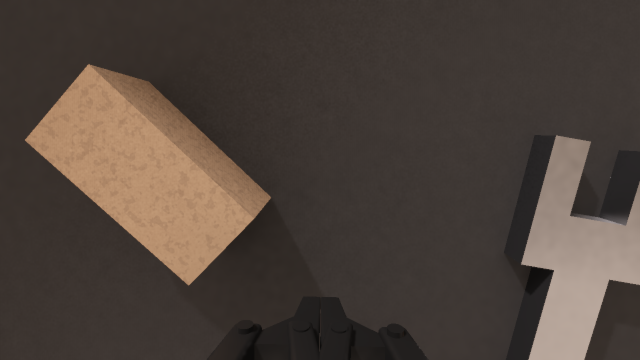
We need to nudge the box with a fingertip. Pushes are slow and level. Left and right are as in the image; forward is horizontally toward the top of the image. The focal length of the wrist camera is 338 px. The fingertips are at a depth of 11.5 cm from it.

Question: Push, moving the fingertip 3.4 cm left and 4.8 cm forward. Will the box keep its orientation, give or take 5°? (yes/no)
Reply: no
